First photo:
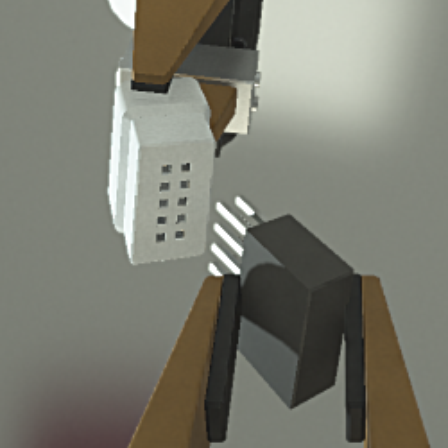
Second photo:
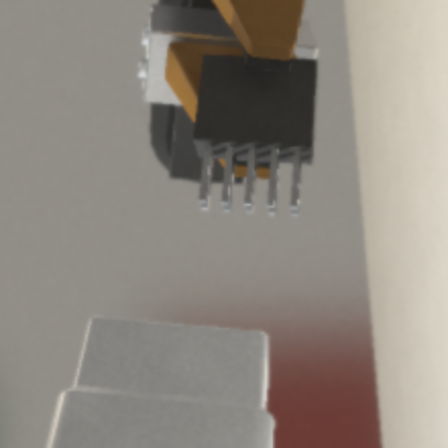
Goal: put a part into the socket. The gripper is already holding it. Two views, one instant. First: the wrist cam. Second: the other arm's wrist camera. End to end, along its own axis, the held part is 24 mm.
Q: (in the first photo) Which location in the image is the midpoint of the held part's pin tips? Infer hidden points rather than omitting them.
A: [225, 241]
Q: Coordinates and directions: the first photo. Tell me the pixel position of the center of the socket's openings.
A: [173, 203]
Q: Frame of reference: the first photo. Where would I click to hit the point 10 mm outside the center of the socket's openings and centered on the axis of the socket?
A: [183, 237]
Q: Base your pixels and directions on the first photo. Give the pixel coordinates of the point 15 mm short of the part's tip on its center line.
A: [282, 298]
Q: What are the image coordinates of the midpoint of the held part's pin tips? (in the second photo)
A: [248, 208]
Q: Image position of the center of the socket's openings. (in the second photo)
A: [180, 348]
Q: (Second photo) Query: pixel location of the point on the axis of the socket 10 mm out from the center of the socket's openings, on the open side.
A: [190, 286]
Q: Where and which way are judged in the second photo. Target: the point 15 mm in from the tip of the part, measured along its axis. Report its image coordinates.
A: [256, 119]
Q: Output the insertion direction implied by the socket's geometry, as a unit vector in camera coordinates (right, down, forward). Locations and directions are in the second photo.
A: [-0.12, 0.69, -0.71]
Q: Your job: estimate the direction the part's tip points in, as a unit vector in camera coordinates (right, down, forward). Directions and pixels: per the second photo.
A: [-0.11, 0.89, -0.45]
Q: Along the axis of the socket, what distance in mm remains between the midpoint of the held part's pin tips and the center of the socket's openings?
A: 22.4 mm
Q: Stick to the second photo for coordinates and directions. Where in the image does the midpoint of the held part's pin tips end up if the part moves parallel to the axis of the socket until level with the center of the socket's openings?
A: [233, 340]
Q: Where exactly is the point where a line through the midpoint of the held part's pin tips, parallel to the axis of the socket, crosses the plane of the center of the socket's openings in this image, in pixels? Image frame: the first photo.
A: [195, 164]
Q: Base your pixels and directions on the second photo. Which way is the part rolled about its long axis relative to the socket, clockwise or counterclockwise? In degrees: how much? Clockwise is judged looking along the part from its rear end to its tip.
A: 1.8° clockwise
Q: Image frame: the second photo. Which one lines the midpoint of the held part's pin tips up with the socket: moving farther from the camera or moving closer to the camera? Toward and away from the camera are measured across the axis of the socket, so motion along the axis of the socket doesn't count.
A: Farther
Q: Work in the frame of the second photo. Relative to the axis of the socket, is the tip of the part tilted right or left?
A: Right
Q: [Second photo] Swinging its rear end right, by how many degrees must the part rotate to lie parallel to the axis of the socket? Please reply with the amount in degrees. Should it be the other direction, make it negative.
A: 1.8
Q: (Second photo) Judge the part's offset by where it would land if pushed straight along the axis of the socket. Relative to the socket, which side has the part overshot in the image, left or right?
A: Right
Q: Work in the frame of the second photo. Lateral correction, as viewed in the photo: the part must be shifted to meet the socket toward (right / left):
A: Left
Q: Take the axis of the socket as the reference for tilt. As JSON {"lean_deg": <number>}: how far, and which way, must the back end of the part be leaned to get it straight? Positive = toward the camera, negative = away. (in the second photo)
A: {"lean_deg": -19.1}
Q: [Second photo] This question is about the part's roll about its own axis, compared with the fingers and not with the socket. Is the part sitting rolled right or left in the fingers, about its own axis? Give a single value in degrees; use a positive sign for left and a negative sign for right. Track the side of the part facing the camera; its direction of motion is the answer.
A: 10.4
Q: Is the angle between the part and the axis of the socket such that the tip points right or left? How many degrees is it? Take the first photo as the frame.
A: 18.1° left
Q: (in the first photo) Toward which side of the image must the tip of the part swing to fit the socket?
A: Right
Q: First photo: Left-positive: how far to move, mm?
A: 5.9 mm
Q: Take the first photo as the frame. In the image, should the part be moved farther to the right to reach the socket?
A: No
